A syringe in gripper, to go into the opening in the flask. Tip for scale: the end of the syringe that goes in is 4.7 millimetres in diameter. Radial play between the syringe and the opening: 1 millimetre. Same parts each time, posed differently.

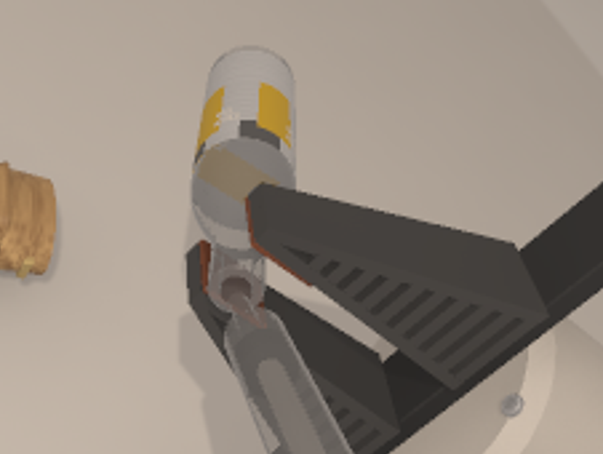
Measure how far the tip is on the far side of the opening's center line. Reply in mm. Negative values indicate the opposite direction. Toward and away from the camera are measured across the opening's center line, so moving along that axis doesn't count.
0
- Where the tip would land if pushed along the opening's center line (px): (238, 289)

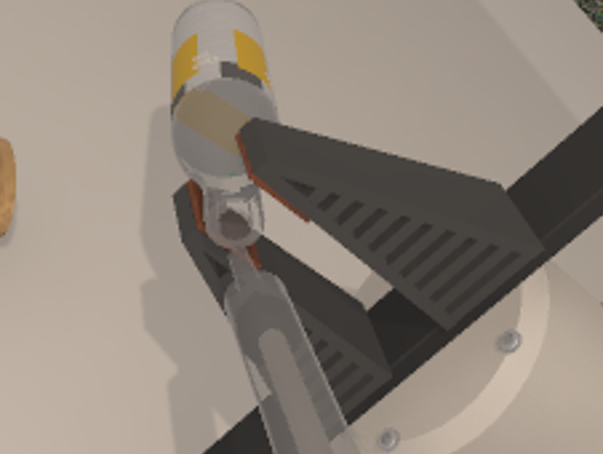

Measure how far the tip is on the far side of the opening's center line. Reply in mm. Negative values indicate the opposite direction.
6
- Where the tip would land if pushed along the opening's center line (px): (237, 250)

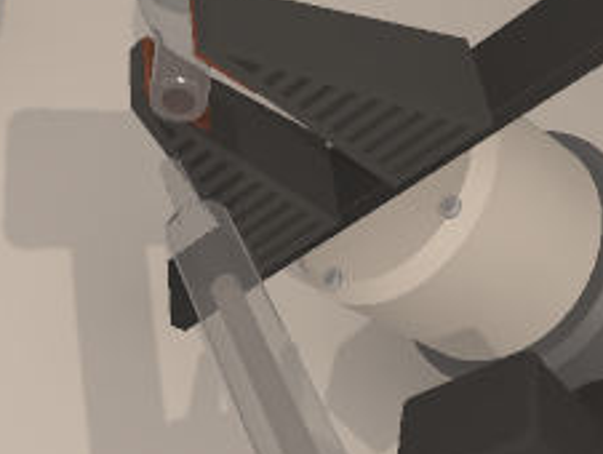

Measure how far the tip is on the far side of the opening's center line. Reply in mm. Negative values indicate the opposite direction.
-5
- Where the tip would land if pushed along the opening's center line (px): (177, 83)

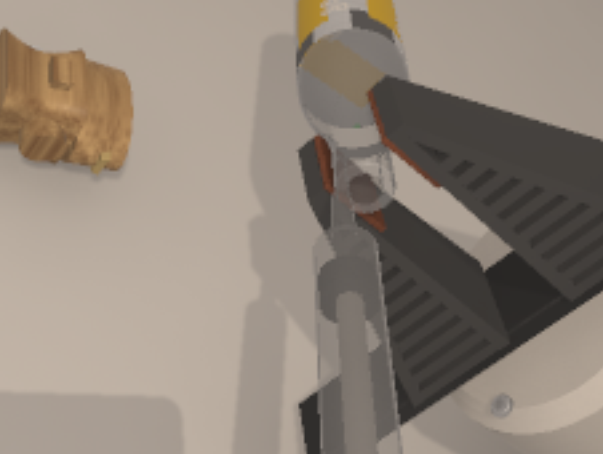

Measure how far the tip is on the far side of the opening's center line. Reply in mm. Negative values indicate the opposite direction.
2
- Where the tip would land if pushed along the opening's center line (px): (341, 198)

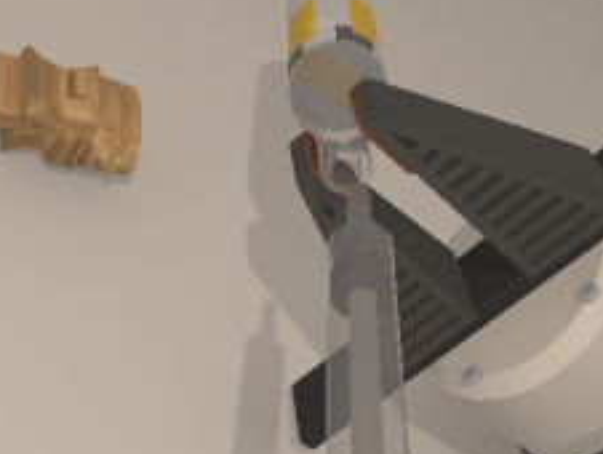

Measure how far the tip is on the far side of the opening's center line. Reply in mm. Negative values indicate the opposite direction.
-11
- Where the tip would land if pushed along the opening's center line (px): (350, 125)

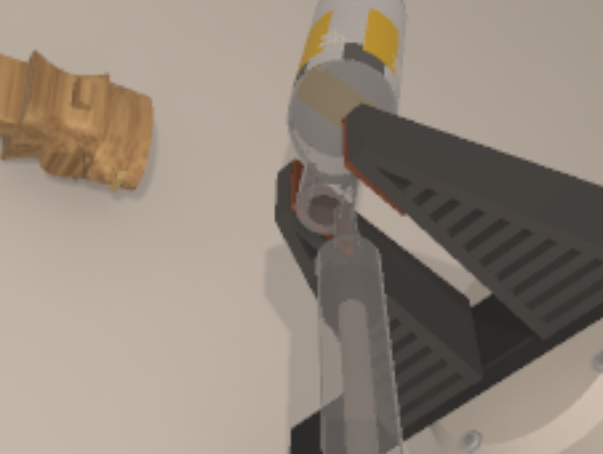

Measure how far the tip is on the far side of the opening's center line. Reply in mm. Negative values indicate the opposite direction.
-2
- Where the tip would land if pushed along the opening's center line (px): (345, 205)

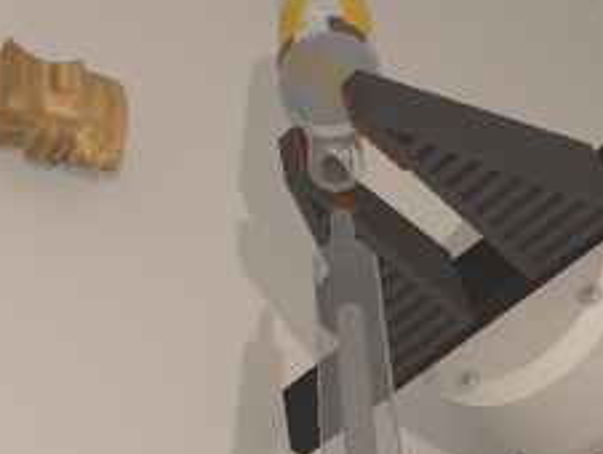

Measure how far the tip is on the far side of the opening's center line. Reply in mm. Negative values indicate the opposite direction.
0
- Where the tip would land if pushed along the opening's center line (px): (336, 168)

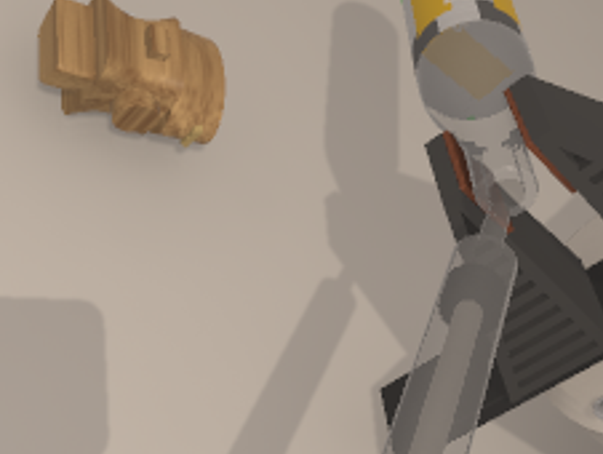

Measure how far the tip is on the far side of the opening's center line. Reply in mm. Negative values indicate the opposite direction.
3
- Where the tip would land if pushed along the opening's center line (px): (499, 207)
